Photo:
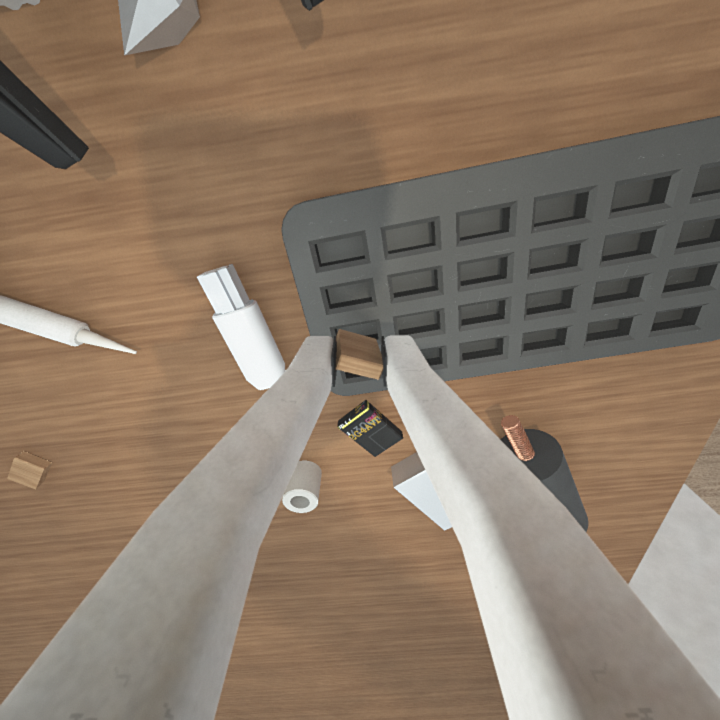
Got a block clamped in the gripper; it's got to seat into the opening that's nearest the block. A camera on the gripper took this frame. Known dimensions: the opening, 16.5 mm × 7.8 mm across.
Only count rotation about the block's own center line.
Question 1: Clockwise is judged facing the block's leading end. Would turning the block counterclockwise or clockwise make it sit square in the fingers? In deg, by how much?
clockwise, 19°

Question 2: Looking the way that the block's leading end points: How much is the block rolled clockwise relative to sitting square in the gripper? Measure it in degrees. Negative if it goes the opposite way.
19

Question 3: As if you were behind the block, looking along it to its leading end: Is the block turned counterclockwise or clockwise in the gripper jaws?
clockwise
